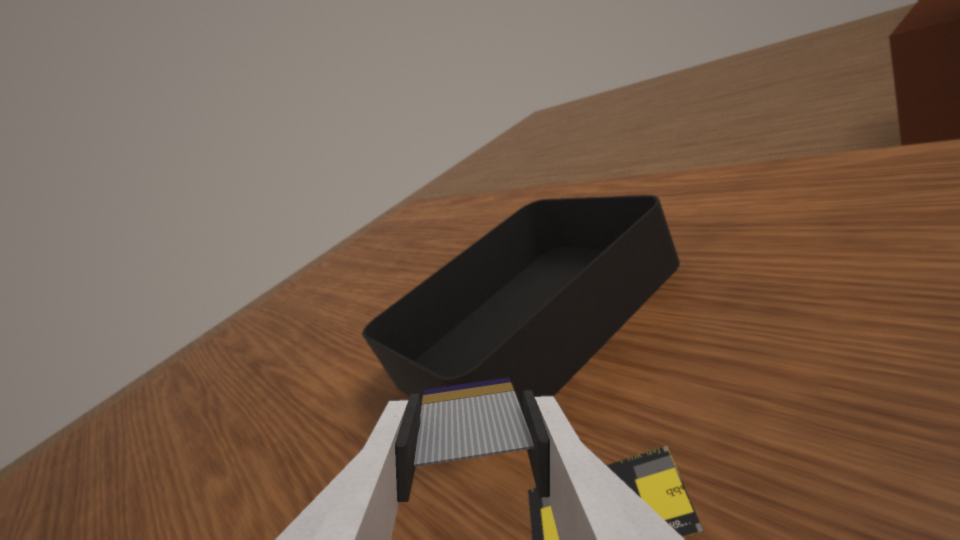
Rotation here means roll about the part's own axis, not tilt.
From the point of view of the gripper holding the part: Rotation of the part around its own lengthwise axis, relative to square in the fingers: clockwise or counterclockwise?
counterclockwise

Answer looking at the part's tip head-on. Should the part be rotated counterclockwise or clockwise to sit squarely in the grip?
counterclockwise

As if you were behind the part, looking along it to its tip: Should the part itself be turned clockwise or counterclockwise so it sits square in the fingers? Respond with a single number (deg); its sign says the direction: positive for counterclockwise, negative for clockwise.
-6

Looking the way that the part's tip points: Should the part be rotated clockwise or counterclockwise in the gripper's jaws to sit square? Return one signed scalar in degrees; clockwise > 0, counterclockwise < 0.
6
